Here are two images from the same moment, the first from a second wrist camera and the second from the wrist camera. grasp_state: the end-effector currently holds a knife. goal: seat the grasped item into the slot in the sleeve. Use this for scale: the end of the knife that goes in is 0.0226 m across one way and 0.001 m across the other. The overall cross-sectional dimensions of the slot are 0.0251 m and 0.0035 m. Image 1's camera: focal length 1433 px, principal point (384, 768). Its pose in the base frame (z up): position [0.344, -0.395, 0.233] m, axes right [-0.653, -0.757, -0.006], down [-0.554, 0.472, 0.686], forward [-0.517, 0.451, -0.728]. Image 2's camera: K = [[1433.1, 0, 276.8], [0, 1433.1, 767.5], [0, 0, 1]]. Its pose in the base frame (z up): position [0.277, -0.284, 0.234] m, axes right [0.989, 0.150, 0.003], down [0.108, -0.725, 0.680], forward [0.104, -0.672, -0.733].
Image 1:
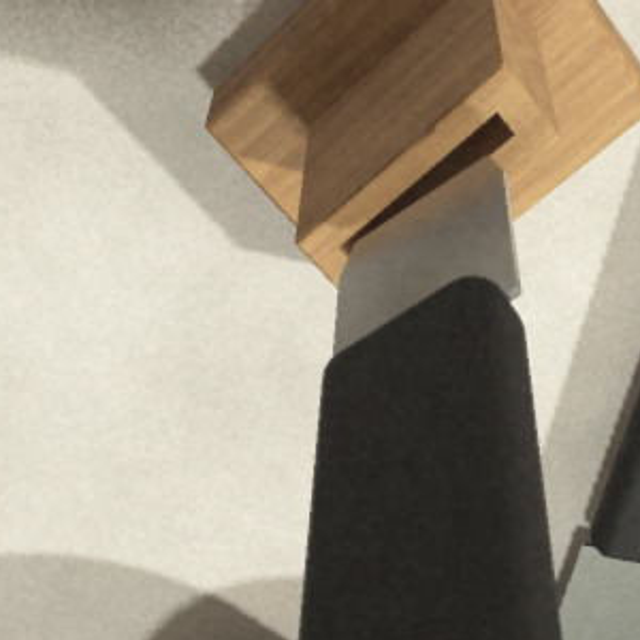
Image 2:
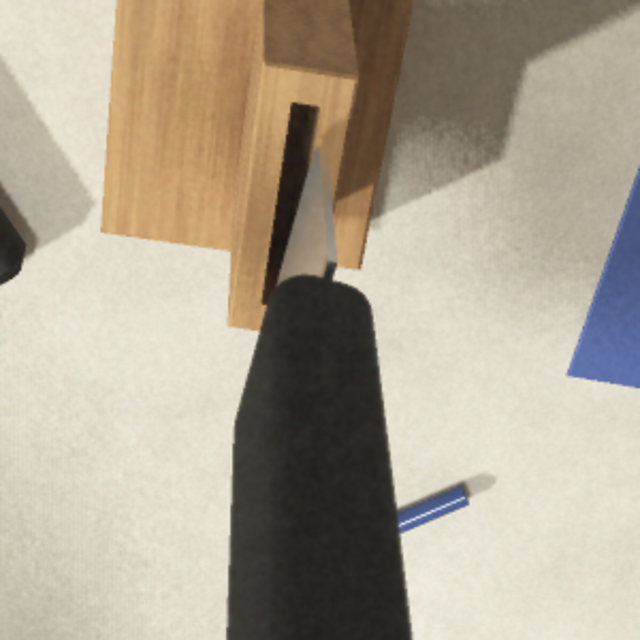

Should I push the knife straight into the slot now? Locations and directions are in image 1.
No. Twist the knife 7° counterclockwise, as seen from its back end. Then push it straight in.
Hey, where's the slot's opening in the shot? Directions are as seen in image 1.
(424, 192)
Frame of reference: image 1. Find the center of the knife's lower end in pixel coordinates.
(420, 201)
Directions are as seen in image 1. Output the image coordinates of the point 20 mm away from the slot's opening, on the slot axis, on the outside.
(426, 263)
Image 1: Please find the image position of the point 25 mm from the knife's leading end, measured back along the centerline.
(421, 296)
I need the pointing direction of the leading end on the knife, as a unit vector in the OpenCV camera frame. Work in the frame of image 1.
[0.01, -0.69, 0.72]
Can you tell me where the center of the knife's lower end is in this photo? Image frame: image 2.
(295, 224)
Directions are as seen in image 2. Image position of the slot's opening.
(289, 210)
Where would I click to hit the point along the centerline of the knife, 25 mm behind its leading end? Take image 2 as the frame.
(299, 315)
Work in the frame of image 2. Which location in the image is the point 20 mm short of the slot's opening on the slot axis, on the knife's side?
(290, 280)
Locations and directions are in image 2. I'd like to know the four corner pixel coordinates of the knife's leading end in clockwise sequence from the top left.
(314, 148), (318, 149), (277, 294), (274, 293)
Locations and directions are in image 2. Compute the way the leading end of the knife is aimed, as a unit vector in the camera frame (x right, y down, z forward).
[-0.01, -0.67, 0.74]
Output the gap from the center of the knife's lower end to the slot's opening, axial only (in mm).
4.0
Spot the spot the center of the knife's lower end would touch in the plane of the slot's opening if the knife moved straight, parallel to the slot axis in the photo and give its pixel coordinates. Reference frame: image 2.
(295, 211)
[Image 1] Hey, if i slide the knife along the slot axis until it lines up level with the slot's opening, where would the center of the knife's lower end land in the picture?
(420, 188)
